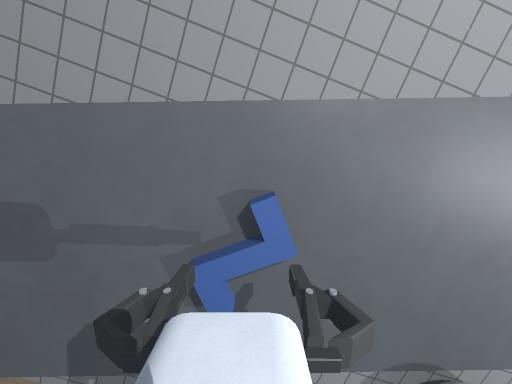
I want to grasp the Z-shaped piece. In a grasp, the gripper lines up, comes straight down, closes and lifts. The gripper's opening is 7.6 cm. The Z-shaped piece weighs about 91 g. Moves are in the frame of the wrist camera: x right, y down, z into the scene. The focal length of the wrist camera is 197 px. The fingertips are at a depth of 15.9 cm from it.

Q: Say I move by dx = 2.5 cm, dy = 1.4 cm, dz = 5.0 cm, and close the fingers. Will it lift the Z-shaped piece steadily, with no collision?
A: No

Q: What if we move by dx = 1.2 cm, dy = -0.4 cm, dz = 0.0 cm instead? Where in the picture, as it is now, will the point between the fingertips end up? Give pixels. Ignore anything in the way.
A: [256, 267]

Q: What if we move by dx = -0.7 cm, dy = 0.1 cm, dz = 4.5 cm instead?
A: [238, 255]
